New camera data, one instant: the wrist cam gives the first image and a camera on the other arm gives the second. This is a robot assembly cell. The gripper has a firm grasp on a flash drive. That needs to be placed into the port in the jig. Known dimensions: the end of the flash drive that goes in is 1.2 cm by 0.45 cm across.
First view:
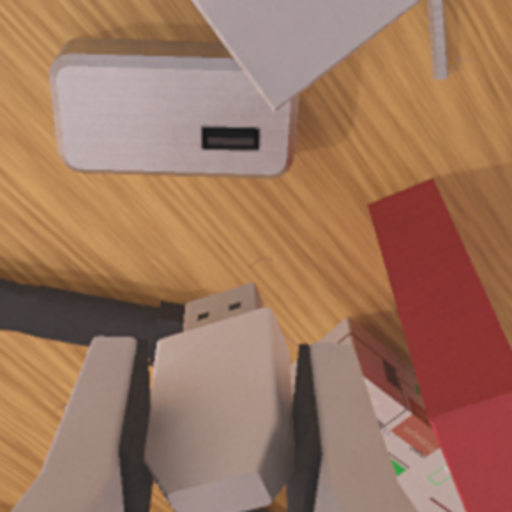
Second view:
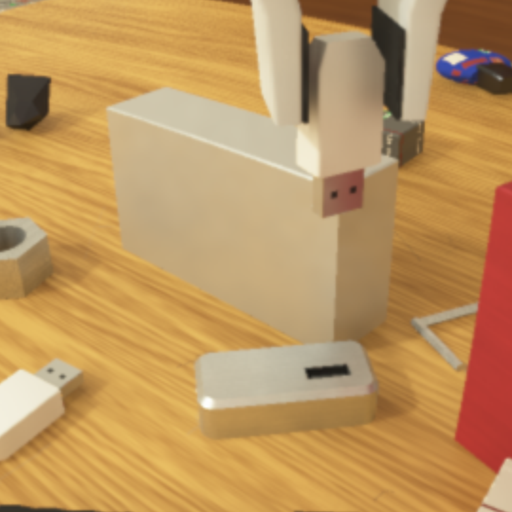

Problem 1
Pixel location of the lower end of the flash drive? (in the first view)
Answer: (224, 302)
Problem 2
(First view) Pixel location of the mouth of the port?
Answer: (230, 138)
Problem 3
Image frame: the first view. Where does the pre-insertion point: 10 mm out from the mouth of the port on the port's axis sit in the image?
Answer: (230, 157)
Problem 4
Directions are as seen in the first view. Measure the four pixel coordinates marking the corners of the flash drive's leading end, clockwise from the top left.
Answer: (185, 302), (254, 280), (263, 303), (195, 324)
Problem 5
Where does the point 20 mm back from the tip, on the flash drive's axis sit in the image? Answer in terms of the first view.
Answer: (222, 379)
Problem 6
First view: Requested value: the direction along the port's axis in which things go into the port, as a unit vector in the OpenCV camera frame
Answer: [0.01, -0.65, 0.76]
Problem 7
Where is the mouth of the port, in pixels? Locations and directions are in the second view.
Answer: (327, 371)
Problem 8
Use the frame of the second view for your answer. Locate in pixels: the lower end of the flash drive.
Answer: (337, 209)
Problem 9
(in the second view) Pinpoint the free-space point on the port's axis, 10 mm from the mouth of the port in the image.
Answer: (328, 343)
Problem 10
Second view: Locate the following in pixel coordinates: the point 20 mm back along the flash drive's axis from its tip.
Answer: (340, 133)
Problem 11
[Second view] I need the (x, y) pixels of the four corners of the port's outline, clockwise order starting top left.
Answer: (304, 368), (347, 364), (351, 375), (307, 379)
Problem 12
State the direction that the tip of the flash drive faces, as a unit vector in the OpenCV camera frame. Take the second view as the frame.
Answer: [0.02, 0.79, 0.61]
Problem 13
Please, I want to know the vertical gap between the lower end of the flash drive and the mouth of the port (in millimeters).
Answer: 54.6
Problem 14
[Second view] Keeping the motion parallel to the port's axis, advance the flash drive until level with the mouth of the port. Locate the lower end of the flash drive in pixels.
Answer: (330, 385)
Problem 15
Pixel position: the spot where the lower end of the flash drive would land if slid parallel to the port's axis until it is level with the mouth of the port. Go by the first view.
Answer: (228, 165)
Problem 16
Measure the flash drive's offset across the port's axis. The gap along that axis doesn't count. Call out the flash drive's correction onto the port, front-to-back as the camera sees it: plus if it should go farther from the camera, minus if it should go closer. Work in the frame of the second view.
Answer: +5.9 mm
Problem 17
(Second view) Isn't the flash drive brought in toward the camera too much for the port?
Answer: Yes
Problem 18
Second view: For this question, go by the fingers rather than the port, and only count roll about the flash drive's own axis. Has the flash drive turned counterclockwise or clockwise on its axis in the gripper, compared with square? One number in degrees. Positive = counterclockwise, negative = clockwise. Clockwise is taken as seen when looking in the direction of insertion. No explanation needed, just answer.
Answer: 22
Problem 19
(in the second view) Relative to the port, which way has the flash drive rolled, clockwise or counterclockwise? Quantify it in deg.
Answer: 22° counterclockwise
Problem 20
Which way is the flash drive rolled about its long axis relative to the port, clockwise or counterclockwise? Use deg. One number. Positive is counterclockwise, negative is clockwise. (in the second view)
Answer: 22
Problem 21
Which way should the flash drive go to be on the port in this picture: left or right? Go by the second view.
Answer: left
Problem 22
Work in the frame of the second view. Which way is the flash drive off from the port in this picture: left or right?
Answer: right
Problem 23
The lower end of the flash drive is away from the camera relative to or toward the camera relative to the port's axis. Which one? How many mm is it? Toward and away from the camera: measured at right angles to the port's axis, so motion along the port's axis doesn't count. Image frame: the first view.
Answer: 6.0 mm away
